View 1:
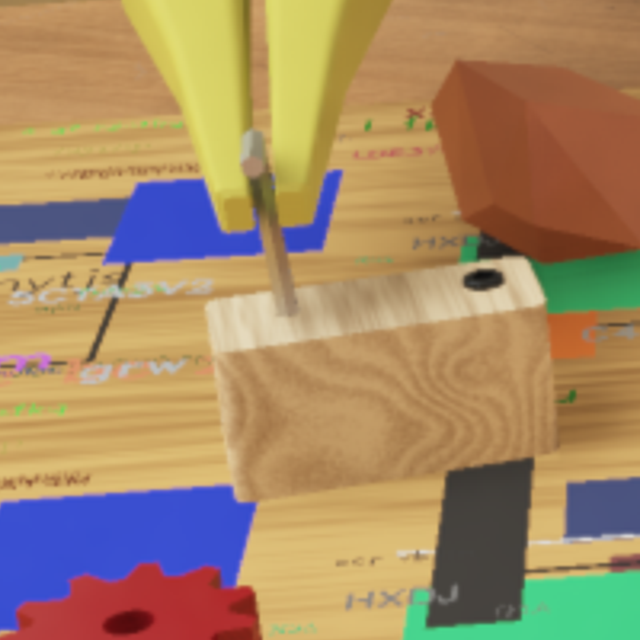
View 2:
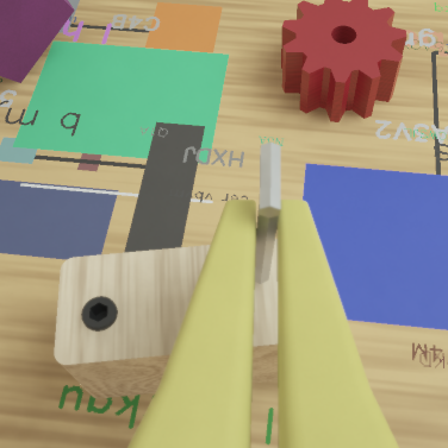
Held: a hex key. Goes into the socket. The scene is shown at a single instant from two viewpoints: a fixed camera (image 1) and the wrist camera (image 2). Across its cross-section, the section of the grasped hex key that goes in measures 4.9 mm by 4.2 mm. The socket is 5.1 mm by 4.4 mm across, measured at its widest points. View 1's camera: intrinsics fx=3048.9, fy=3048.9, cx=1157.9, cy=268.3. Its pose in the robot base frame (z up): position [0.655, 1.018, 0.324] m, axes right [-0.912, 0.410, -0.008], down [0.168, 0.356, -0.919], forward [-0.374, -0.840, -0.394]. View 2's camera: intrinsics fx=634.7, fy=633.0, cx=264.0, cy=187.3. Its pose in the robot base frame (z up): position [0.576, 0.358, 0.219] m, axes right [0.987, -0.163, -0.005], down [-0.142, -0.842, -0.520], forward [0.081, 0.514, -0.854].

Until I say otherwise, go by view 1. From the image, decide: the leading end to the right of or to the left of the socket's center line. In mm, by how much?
left, 40.0 mm

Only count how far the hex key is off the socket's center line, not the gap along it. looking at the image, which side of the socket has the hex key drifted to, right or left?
left

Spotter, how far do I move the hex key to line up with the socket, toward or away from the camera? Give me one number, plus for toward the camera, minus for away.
-8.9 mm

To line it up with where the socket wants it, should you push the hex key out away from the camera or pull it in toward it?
Push out

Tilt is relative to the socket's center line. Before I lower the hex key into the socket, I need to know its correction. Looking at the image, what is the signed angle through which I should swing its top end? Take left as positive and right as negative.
-3.6°

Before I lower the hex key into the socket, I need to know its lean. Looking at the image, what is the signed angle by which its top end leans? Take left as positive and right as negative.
3.6°

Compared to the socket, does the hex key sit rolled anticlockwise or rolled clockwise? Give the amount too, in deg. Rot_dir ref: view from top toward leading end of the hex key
clockwise, 6.2°

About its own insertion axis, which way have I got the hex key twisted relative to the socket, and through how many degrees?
Clockwise, through 6.2 degrees.
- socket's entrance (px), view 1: x=483, y=275
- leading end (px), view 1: x=288, y=313
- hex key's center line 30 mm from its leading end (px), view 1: x=260, y=178
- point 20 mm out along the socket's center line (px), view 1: x=474, y=187
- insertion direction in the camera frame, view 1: [0.01, 0.92, 0.39]
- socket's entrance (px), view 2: x=98, y=312
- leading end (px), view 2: x=260, y=275
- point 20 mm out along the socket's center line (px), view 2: x=77, y=280
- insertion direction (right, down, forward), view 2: [0.01, 0.52, 0.85]
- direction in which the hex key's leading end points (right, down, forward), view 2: [-0.06, 0.52, 0.85]
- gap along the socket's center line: 0.3 mm
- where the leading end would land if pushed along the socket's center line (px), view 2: x=260, y=276
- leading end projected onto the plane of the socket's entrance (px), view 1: x=288, y=314
